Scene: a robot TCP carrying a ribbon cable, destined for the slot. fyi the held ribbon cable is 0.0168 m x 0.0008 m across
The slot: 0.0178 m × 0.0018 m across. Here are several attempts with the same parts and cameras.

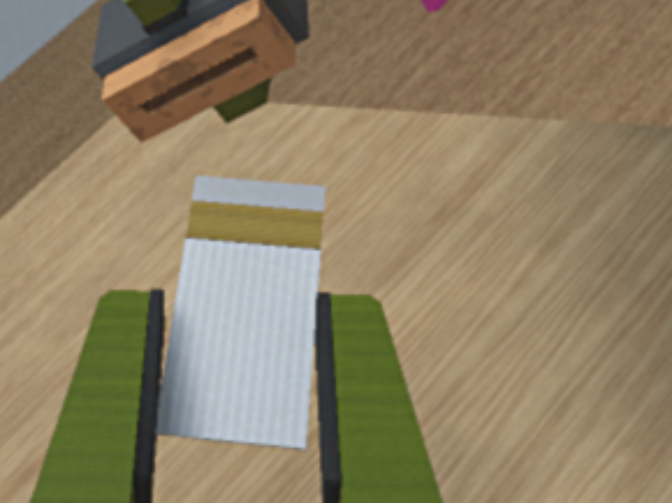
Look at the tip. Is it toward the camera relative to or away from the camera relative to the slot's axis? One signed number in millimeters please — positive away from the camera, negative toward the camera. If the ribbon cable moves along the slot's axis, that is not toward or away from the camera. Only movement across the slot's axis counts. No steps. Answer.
7
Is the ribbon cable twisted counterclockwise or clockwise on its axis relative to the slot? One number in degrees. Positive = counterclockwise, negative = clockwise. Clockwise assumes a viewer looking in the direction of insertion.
-34
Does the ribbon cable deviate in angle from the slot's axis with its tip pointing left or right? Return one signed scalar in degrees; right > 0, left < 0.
5
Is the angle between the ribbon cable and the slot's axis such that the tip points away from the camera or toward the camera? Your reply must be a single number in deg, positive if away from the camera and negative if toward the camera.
-9
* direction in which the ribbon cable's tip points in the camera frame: [0.12, -0.71, 0.70]
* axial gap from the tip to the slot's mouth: 12 mm

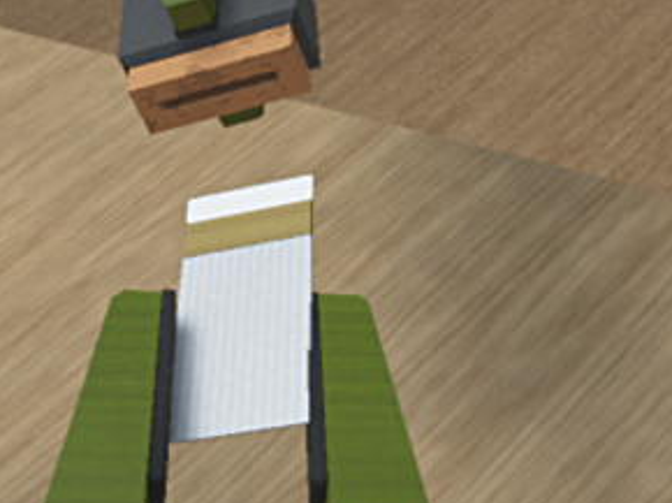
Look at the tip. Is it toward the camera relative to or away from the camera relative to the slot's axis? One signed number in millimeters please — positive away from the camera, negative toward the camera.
-3
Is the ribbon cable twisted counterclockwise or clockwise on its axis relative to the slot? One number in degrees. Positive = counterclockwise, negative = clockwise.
0
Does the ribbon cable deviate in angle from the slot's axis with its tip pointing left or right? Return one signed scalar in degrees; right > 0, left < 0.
3
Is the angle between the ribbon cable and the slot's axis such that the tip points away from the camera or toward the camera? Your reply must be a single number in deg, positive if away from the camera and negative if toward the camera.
-2
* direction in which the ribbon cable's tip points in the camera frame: [0.07, -0.65, 0.76]
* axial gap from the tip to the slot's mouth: 24 mm

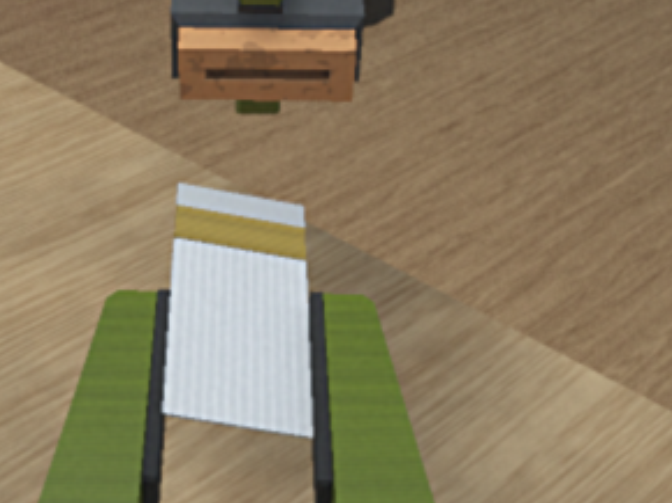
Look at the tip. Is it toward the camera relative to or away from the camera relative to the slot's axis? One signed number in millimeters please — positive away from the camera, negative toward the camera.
3
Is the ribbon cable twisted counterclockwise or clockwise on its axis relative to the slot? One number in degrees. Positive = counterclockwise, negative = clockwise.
-13
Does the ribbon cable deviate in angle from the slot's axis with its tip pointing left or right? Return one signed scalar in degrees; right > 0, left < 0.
0
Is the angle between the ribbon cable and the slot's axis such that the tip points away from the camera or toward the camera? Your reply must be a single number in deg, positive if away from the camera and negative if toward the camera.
0
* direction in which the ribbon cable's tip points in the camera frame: [0.02, -0.59, 0.81]
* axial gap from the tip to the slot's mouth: 23 mm

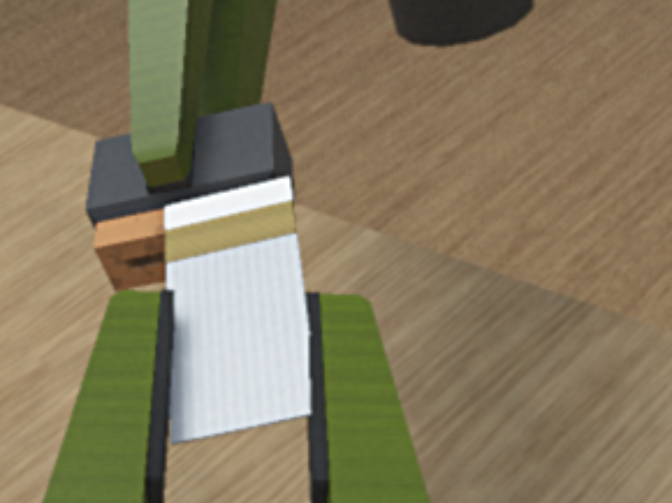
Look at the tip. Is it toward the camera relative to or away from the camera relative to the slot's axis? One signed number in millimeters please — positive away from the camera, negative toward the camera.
-16
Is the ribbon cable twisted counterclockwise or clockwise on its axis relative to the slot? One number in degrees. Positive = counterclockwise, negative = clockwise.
-1
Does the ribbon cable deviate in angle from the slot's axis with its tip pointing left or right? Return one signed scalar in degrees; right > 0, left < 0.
-4
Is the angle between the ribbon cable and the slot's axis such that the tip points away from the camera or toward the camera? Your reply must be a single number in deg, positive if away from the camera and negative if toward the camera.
-2
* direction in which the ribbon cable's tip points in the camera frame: [-0.04, -0.61, 0.79]
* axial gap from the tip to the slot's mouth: 5 mm

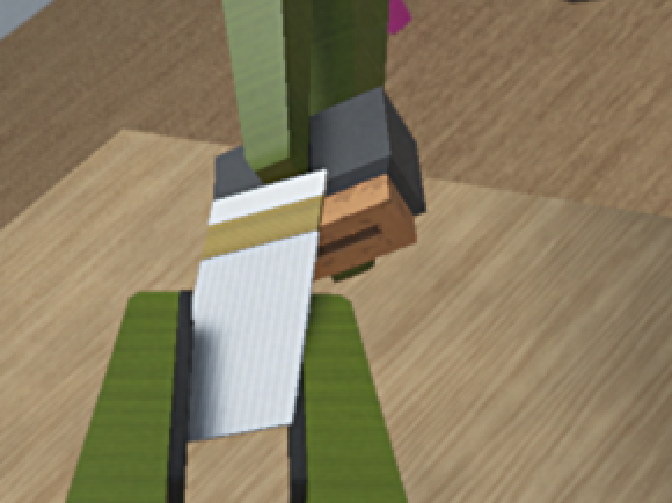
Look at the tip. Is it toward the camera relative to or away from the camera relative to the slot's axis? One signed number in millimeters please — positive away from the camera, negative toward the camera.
-15
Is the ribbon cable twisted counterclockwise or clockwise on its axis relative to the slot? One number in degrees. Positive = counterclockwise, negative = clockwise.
1
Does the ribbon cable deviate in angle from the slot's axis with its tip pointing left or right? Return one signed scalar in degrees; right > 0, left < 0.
8
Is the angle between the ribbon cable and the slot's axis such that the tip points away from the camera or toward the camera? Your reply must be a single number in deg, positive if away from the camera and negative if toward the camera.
-6
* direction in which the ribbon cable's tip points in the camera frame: [0.16, -0.67, 0.73]
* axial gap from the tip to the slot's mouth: 3 mm
